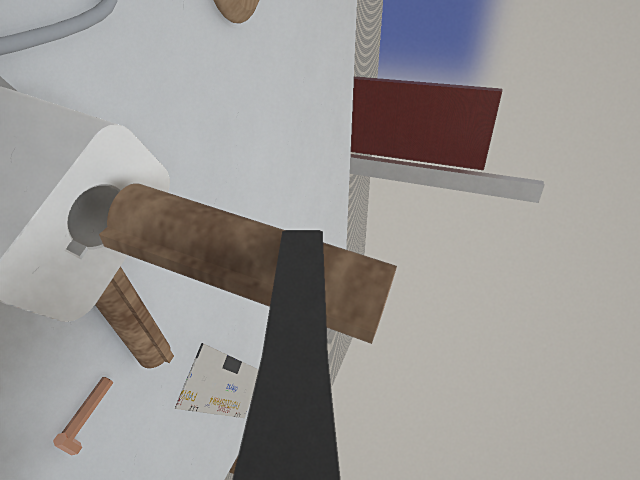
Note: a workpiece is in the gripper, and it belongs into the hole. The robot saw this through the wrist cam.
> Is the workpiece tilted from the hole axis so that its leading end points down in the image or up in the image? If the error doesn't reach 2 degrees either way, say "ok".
down
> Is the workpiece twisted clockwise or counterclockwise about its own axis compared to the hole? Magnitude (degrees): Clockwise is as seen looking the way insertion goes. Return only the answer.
24 degrees clockwise
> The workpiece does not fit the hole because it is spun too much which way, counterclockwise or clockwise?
clockwise
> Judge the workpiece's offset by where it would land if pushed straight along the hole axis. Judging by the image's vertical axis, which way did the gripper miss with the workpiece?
Up
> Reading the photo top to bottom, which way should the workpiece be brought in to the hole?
Toward the bottom
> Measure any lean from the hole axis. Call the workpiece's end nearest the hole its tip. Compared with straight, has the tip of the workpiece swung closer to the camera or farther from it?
closer
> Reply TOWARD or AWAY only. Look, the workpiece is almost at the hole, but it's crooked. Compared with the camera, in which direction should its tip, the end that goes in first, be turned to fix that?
AWAY
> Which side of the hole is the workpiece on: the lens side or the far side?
the far side
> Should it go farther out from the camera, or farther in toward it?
Farther in toward the camera, 1.2 mm.
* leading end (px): x=130, y=213
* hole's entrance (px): x=99, y=217
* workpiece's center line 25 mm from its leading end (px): x=189, y=233
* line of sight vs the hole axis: 43 degrees
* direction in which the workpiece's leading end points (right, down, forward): [-0.93, -0.30, 0.21]
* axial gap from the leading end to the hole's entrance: 11.4 mm
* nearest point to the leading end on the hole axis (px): x=121, y=226
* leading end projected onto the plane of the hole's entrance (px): x=109, y=204
